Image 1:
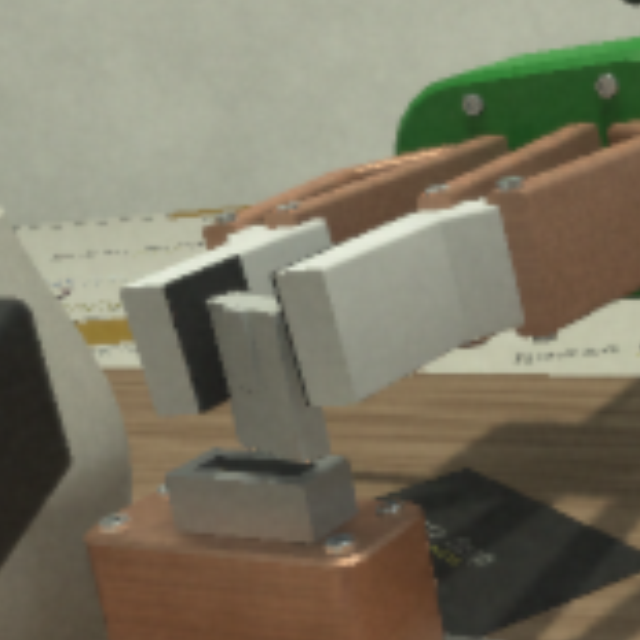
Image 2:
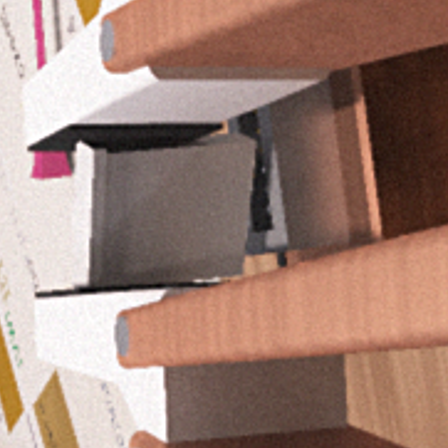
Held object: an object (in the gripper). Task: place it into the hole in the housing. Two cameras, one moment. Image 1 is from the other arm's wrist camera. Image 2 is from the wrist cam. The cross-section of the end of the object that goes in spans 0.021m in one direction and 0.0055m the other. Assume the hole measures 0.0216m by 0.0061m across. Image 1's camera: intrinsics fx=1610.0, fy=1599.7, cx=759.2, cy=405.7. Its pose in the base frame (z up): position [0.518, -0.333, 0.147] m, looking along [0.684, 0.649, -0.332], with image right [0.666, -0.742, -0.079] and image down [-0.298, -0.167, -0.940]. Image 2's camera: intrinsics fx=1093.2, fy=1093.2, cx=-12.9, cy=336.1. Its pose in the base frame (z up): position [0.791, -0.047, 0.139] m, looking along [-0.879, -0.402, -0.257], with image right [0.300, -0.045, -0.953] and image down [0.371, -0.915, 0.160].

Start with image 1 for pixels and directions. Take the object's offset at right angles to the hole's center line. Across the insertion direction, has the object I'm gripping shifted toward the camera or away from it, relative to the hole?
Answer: It has shifted toward the camera.

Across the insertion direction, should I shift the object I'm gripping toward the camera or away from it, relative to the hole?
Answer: I should shift it away from the camera.

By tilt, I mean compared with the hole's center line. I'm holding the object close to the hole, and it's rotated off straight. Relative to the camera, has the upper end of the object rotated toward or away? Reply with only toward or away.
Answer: away

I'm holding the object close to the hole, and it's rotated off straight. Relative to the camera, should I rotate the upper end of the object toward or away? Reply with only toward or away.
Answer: toward

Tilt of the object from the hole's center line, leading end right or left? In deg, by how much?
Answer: right, 1°

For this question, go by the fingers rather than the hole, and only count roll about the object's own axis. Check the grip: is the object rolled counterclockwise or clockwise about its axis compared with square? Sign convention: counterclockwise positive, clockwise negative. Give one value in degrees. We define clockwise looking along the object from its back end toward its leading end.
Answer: -23

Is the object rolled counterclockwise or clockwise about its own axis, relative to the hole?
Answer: clockwise
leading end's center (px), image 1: (284, 450)
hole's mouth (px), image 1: (256, 465)
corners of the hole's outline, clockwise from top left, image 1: (193, 468), (216, 455), (319, 463), (298, 476)
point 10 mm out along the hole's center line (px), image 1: (245, 411)
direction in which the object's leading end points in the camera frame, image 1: [0.10, 0.95, 0.30]
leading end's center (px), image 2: (241, 204)
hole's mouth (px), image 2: (253, 161)
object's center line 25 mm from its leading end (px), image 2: (89, 220)
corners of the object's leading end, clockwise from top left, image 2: (239, 132), (258, 140), (244, 275), (226, 263)
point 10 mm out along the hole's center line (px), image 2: (194, 169)
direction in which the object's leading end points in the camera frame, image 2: [0.95, -0.13, 0.28]
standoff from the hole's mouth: 3.2 mm
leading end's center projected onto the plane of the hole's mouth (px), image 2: (260, 202)
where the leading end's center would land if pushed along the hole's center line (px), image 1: (287, 467)
